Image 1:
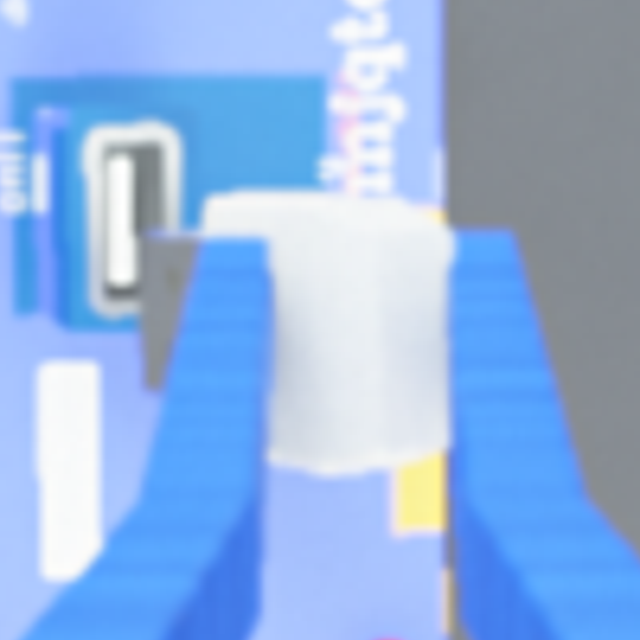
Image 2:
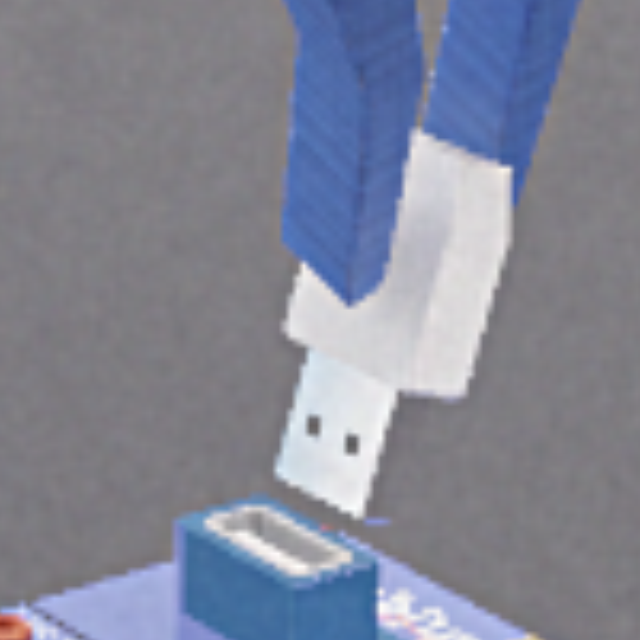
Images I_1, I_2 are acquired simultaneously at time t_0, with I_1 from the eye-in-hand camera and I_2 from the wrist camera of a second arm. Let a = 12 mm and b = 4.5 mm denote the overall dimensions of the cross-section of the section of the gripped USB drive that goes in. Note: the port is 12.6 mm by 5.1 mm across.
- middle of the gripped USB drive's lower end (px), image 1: (163, 311)
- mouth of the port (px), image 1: (134, 220)
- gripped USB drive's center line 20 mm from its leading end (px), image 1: (310, 328)
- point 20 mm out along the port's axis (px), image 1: (187, 231)
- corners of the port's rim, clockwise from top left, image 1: (100, 139), (165, 138), (167, 300), (102, 302)
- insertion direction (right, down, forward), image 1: [-0.26, -0.04, 0.96]
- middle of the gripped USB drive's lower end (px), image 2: (334, 499)
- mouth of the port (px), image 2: (277, 540)
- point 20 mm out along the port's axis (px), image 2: (283, 328)
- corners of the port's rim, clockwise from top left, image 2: (212, 522), (257, 509), (343, 557), (298, 571)
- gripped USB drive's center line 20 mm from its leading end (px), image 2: (396, 278)
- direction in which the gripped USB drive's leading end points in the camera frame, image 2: [-0.27, 0.91, 0.32]
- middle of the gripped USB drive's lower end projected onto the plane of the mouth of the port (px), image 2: (331, 563)
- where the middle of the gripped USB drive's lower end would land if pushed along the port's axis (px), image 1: (147, 305)

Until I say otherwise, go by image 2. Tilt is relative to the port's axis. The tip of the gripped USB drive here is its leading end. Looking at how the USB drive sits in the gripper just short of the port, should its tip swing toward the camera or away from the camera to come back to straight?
Its tip should swing 12° away from the camera.

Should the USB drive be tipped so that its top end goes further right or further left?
left

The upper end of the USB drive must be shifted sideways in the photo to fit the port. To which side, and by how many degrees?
Left, 14°

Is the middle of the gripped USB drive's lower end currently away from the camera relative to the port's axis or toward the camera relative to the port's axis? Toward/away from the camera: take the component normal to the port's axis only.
toward

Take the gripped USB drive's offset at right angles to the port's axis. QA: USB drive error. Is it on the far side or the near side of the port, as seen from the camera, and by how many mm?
Near side, 4.5 mm
